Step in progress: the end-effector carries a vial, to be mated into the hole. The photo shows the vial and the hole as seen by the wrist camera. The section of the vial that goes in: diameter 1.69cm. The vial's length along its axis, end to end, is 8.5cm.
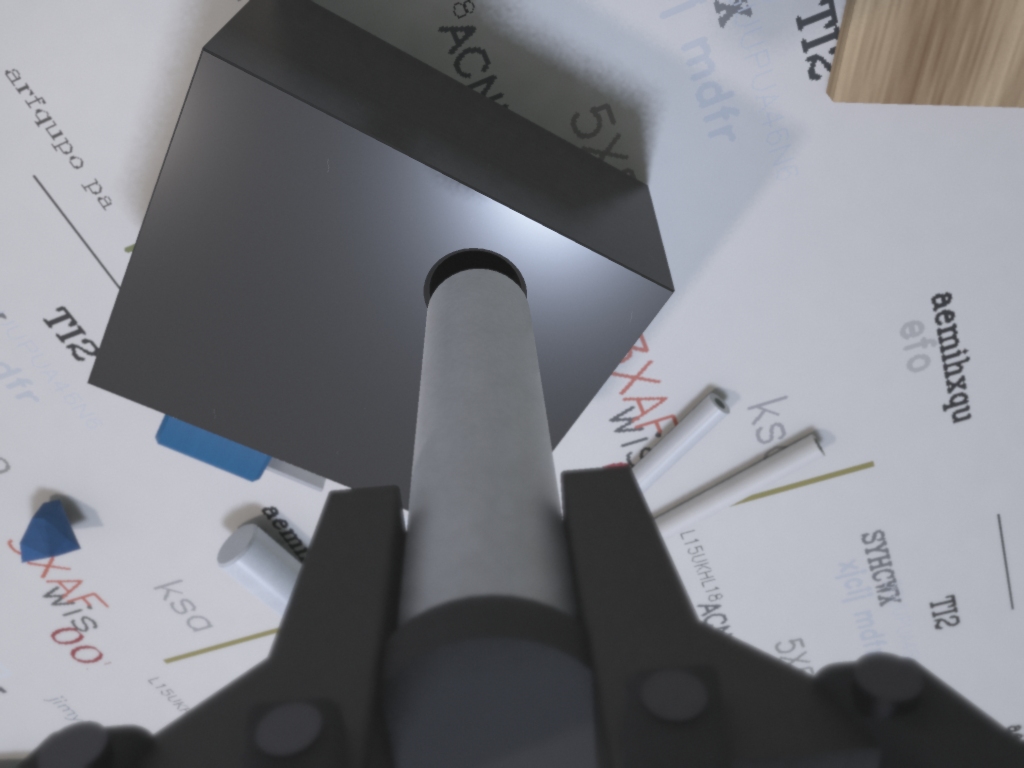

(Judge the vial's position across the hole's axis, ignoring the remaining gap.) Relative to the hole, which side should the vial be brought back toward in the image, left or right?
Left

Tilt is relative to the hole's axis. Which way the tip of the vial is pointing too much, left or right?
It points too much to the left.

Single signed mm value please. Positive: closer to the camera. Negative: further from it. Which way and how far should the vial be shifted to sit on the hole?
-16

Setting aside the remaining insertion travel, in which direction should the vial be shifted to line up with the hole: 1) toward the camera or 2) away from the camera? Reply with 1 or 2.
2

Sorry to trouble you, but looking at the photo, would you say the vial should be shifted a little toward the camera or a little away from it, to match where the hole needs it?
away

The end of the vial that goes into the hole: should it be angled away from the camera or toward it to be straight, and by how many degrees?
Toward the camera, 8.3°
